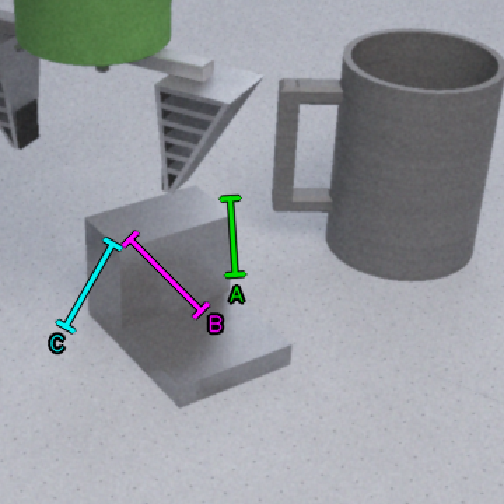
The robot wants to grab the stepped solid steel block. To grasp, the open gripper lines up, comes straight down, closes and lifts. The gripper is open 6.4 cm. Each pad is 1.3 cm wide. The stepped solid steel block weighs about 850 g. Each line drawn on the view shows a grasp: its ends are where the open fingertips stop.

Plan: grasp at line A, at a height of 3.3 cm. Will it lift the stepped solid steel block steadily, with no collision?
No.
